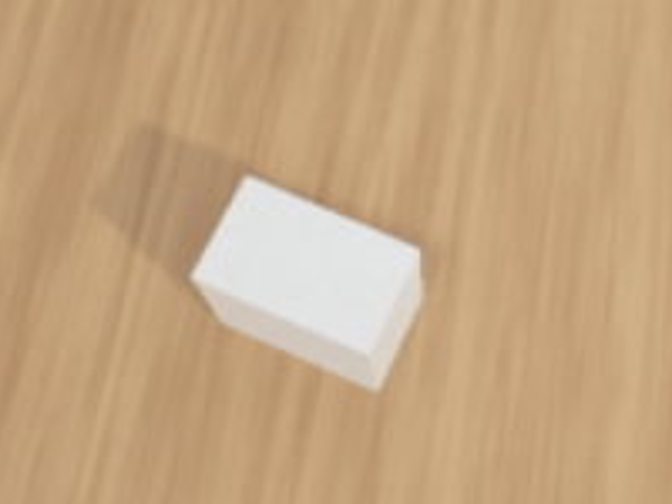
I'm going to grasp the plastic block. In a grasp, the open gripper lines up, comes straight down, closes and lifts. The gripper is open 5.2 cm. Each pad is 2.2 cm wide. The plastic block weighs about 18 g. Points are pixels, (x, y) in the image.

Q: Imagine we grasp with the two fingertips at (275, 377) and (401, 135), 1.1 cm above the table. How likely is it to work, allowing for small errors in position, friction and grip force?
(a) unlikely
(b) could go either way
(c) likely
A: c
